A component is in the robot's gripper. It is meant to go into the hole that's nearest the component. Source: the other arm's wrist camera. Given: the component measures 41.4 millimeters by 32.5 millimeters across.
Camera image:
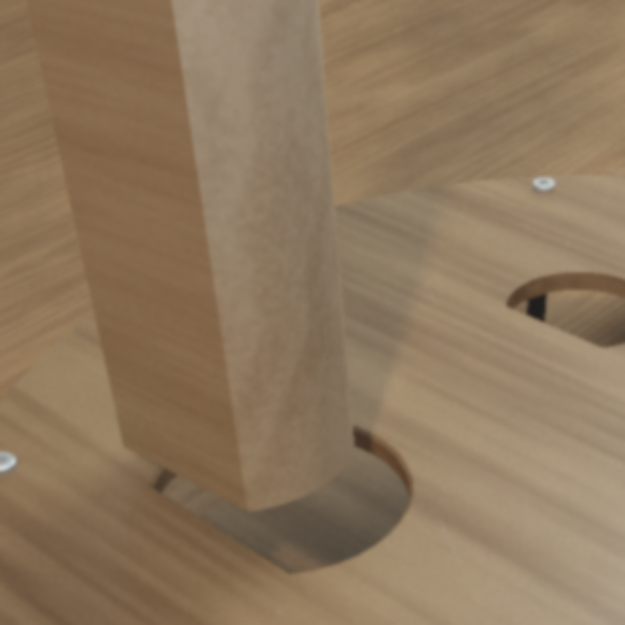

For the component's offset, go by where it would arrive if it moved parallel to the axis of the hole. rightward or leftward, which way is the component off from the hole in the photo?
leftward
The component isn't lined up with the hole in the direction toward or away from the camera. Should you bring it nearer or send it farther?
Nearer
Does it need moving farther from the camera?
No.
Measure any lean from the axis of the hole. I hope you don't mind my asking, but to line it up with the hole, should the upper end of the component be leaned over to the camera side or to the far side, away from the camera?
Camera side
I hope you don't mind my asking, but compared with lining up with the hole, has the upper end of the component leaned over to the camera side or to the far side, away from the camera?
Far side
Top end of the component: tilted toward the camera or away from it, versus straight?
Away
